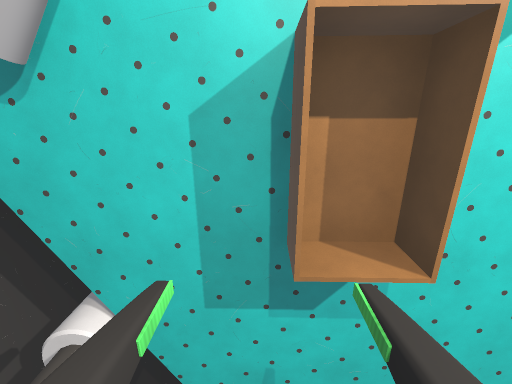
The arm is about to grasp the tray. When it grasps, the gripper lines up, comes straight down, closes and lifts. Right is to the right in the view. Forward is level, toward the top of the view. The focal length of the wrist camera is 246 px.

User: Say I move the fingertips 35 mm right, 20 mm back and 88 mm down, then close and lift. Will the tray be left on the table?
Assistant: No
